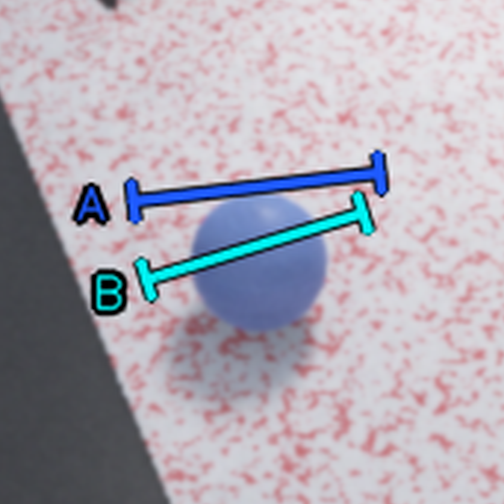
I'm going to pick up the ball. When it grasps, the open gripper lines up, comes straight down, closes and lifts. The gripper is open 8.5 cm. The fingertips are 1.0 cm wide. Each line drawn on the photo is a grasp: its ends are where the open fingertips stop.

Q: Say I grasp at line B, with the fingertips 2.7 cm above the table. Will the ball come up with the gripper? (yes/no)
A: yes
